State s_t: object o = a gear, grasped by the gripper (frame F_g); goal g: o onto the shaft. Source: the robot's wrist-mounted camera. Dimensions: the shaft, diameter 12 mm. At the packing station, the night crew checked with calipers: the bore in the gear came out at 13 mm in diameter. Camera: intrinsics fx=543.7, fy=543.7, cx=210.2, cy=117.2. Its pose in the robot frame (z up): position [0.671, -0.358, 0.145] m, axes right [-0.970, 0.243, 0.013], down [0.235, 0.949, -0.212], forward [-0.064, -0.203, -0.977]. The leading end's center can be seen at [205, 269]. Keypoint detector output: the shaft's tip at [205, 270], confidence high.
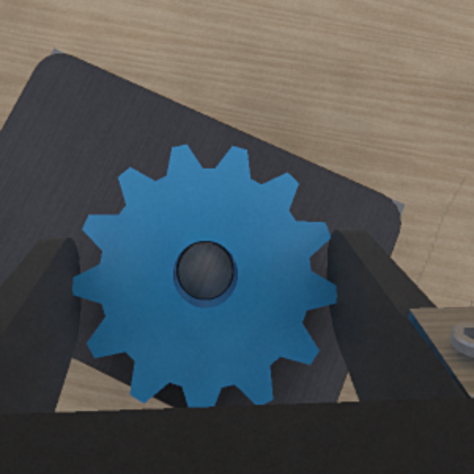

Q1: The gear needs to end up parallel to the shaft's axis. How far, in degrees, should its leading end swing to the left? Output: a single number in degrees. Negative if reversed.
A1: 0
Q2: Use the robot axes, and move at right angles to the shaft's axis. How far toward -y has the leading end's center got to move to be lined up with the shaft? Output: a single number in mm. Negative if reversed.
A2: -0.2
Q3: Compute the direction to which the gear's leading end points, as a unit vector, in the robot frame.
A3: [0.00, 0.00, -1.00]
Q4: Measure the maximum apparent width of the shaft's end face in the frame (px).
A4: 55 px
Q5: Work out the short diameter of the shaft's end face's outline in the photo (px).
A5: 53 px
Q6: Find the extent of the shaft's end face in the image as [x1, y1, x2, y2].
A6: [178, 243, 232, 298]
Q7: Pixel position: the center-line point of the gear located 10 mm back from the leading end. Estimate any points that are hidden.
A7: [205, 272]
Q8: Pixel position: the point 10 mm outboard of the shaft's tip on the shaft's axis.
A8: [205, 273]
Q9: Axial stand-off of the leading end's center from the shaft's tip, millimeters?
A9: Can't tell exactly when looking along the axis: probably 0 to 4 mm. A side view would settle it.
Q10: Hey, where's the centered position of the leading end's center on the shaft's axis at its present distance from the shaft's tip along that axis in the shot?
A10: [205, 270]
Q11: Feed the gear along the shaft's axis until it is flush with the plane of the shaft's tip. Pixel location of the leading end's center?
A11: [205, 269]
